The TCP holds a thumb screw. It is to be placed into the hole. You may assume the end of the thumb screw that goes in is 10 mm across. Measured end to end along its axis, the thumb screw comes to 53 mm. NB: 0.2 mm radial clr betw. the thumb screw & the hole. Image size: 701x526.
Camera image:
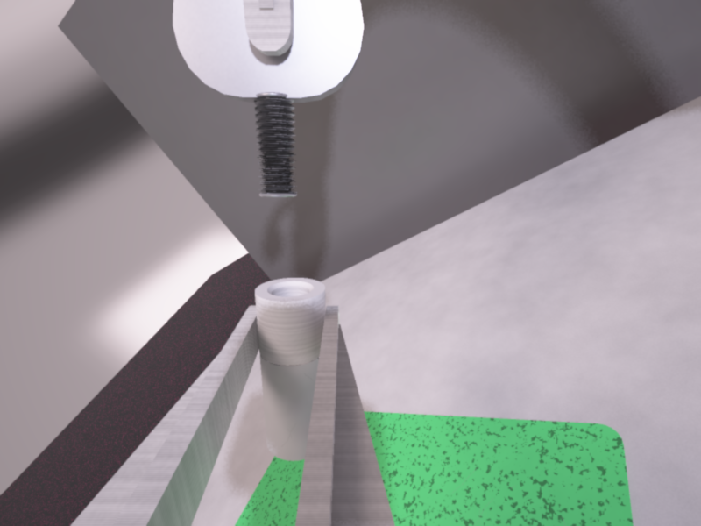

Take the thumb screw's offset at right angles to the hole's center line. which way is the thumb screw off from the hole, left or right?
left
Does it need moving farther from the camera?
No.
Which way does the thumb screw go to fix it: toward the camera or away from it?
Toward the camera, 3.0 mm.
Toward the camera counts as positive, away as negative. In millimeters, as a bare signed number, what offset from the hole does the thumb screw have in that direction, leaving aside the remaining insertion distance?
-3.0
